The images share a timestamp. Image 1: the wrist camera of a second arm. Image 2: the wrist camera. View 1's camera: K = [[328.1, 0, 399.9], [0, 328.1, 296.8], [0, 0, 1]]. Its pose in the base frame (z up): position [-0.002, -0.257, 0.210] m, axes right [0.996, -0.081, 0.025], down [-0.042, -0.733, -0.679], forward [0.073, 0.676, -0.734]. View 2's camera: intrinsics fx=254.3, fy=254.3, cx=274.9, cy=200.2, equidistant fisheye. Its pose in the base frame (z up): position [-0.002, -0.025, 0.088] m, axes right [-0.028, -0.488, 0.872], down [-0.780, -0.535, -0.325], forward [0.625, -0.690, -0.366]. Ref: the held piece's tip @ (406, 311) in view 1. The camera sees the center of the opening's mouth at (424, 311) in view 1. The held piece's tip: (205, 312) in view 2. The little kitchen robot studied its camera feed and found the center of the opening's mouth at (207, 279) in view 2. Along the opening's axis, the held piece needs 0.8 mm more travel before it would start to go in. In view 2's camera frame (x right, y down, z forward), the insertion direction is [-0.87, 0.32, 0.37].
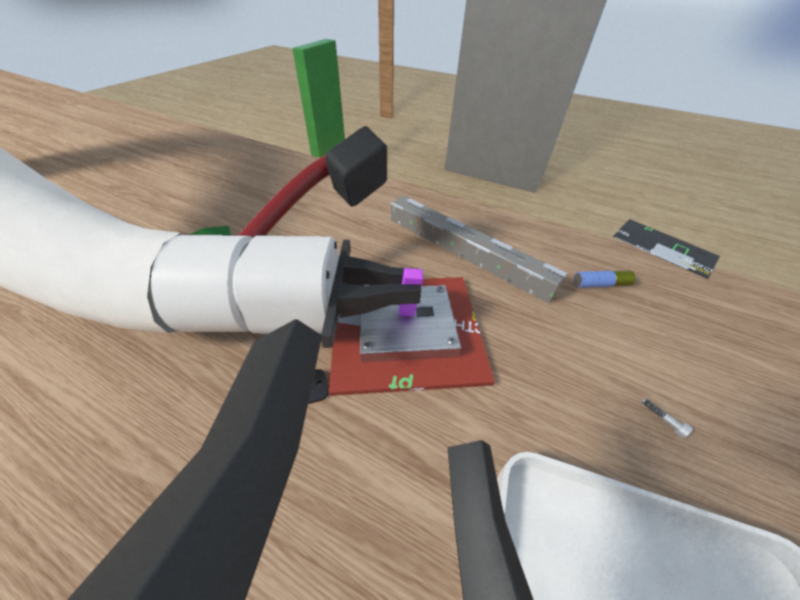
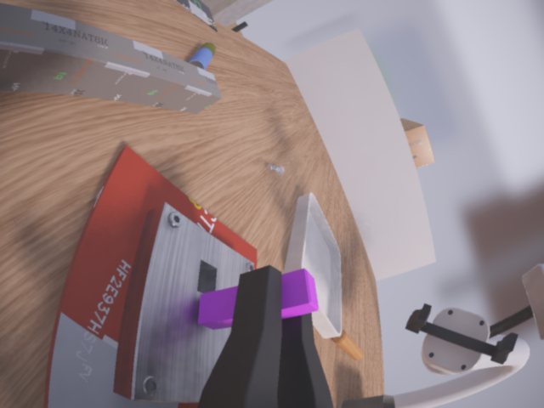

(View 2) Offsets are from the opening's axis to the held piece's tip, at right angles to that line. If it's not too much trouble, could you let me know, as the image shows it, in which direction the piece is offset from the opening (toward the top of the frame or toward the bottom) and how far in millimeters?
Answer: Toward the bottom of the frame, 13.0 mm
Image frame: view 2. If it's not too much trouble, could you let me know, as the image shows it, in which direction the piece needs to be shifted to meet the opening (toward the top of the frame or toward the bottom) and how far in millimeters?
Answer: Toward the top of the frame, 13.0 mm
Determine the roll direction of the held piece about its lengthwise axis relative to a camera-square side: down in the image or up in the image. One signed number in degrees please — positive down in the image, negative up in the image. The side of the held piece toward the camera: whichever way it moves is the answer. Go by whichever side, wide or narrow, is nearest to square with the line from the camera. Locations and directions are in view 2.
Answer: -24
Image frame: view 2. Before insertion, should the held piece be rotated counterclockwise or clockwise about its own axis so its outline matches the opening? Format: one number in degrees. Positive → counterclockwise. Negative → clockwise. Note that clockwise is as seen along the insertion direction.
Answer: +4
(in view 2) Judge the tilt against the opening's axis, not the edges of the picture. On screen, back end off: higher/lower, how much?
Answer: Higher, 2°
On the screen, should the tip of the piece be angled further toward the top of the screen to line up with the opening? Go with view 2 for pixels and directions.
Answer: Yes
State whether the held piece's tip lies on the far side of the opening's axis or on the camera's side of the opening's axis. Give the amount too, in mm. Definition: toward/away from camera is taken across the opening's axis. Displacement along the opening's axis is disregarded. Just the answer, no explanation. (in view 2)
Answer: Camera's side, 5.9 mm
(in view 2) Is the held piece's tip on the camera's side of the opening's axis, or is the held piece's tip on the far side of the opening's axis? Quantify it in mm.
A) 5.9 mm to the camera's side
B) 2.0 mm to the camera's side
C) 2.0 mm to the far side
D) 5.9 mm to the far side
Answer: A
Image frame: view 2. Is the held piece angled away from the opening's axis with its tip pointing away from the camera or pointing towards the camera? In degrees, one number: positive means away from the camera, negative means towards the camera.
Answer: -5
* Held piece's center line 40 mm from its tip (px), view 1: (413, 275)
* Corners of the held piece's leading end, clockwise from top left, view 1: (399, 307), (413, 307), (413, 315), (399, 315)
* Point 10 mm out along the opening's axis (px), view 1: (426, 303)
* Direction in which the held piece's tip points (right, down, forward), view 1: [-0.10, 0.63, 0.77]
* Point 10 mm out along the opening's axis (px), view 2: (226, 274)
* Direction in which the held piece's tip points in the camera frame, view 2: [-0.90, 0.34, 0.27]
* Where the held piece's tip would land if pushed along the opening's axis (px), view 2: (203, 312)
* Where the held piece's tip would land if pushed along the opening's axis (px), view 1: (406, 312)
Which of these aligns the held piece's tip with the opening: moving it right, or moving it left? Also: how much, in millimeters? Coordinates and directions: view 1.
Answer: Right, 14.1 mm
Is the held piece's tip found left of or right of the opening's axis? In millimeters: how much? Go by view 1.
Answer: Left, 14.1 mm
